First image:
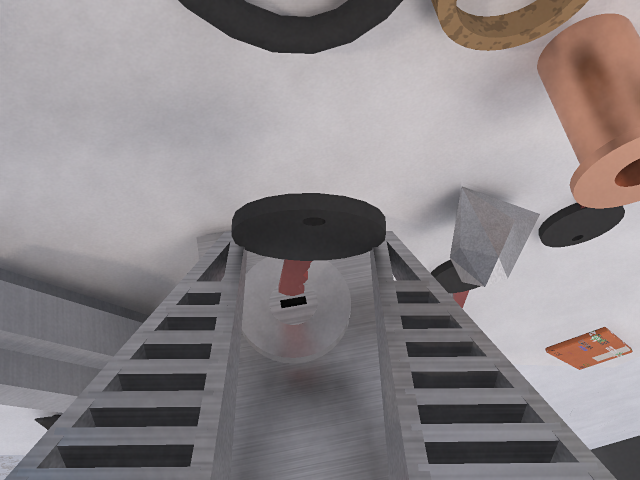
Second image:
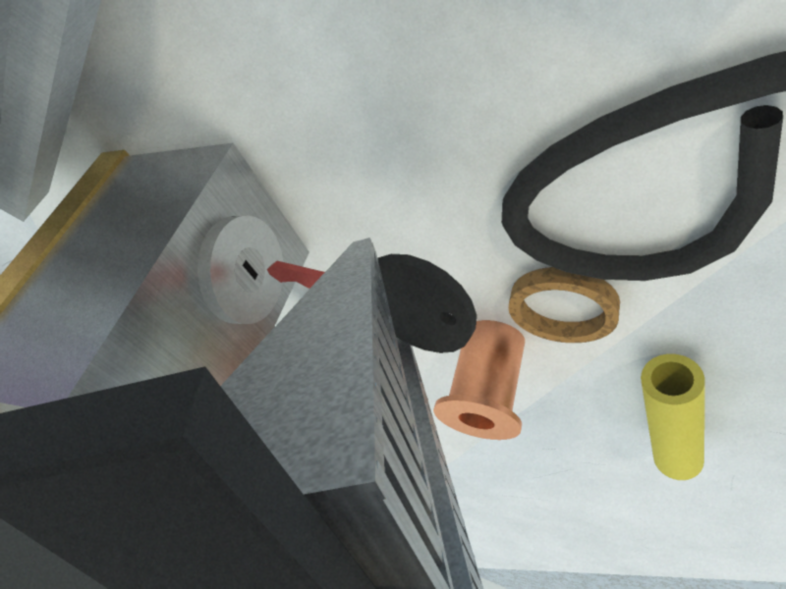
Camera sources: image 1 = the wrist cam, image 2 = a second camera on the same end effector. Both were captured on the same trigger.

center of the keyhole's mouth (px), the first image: (293, 302)
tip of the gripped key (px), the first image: (290, 292)
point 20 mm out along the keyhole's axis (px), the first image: (291, 267)
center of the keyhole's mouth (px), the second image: (250, 270)
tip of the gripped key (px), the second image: (270, 269)
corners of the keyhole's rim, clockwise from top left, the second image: (245, 259), (258, 274), (254, 280), (241, 265)
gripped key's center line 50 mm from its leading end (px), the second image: (441, 311)
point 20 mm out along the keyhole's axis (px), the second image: (312, 270)
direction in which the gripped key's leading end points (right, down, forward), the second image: [-0.86, -0.21, 0.47]
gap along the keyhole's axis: 7.2 mm
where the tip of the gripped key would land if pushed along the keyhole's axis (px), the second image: (248, 269)
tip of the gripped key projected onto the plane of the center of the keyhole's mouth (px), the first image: (291, 303)
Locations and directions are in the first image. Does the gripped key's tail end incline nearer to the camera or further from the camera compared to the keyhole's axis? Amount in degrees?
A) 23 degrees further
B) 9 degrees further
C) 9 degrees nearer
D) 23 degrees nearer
C
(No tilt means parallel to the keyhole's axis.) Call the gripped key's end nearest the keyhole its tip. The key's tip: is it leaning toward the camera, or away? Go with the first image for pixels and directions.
away
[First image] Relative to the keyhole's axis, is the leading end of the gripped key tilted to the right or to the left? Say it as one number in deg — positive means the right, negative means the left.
-5
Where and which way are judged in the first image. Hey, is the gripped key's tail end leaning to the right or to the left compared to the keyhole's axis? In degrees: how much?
right, 5 degrees
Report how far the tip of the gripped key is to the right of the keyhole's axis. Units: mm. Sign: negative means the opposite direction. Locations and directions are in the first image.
-0.5
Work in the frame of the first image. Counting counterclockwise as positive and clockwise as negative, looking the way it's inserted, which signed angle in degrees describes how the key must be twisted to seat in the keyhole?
10°
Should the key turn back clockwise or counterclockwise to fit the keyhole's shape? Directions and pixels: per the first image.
counterclockwise
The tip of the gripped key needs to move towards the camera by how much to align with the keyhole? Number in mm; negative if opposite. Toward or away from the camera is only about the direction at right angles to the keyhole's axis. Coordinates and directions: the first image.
-0.3
